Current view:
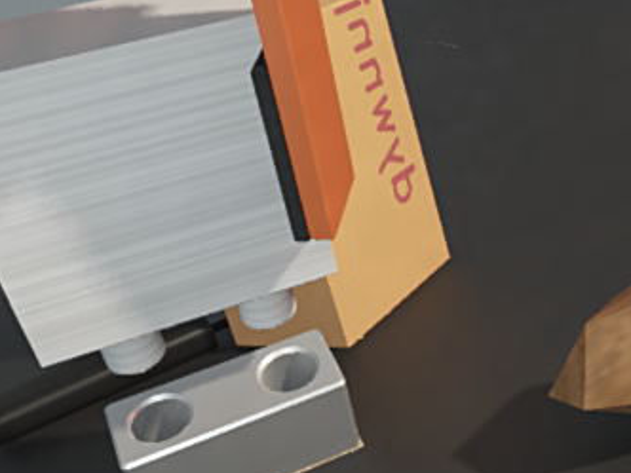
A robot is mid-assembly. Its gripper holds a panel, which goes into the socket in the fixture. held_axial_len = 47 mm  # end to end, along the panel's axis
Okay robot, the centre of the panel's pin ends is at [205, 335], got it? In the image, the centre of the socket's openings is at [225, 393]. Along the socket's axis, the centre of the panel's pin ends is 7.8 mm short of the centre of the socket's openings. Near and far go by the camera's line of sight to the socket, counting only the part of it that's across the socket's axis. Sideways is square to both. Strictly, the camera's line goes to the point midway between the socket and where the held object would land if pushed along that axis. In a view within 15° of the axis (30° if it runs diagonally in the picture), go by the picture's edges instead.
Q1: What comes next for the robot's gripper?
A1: Tilt the panel's back end 5° toward the viewer, pivoting on its tip. Turn it 2° anticlockwise, as seen from its back end. Shift the panel 4.1 mm toward the viewer. Then push it straight in.
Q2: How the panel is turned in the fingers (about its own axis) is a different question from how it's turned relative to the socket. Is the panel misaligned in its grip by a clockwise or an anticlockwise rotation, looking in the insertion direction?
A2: Anticlockwise
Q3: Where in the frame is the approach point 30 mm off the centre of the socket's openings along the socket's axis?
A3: [167, 231]
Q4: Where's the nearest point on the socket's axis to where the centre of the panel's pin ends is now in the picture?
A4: [211, 354]
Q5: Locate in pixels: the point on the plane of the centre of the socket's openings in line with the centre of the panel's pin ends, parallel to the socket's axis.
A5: [219, 374]
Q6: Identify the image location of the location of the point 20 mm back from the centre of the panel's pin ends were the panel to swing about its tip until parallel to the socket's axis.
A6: [165, 225]
